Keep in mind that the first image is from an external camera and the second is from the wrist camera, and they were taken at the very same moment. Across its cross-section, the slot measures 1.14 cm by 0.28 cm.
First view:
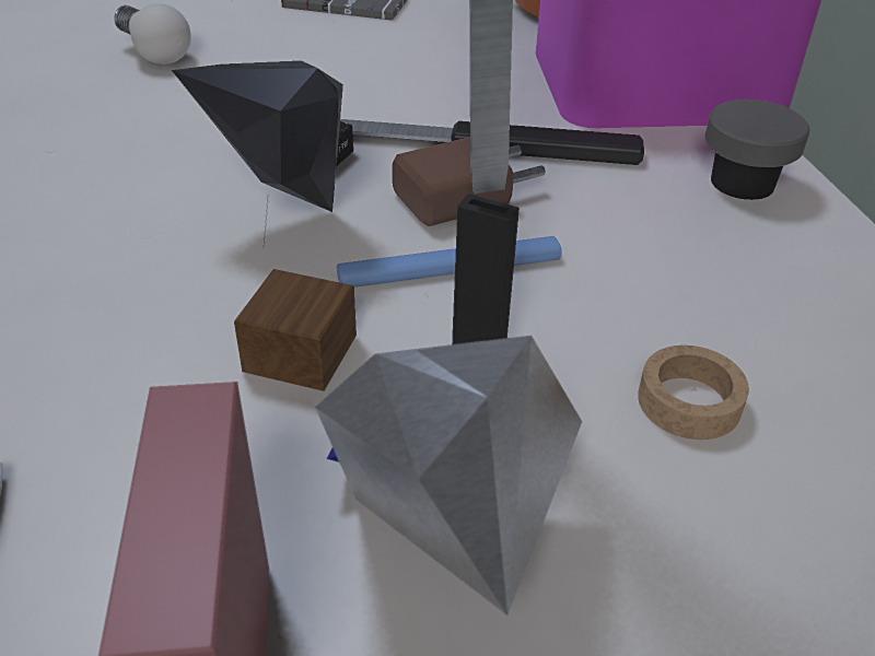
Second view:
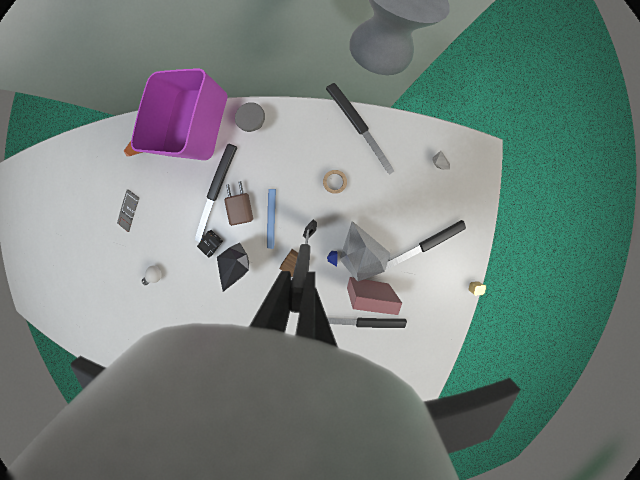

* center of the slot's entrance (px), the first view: [488, 206]
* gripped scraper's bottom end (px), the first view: [489, 190]
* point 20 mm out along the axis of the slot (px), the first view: [492, 142]
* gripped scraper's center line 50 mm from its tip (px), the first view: [491, 16]
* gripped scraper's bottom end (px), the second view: [308, 233]
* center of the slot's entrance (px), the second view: [309, 233]
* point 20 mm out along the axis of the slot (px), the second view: [308, 236]
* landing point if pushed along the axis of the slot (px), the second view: [308, 232]
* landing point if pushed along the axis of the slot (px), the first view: [488, 203]

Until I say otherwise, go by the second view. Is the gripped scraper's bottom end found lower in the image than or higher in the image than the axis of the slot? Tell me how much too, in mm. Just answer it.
higher, 0.5 mm

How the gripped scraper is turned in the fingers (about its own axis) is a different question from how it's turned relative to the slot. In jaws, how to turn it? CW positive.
-4.5°

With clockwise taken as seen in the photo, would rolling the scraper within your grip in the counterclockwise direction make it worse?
No

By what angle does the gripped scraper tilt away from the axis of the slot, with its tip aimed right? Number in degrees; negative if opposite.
-0.3

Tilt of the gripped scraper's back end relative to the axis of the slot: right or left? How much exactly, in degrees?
right, 0.3 degrees

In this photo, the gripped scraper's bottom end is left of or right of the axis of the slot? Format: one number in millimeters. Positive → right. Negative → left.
-1.5

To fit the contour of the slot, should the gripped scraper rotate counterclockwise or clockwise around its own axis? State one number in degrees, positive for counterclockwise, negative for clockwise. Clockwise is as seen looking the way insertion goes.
-38.4

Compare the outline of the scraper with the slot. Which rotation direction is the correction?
Clockwise

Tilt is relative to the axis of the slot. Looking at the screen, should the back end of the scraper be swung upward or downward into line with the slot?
upward

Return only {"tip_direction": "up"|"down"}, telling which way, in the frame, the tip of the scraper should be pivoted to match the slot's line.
{"tip_direction": "down"}

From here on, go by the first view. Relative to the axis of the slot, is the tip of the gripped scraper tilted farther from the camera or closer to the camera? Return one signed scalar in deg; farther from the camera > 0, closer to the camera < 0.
+1.4
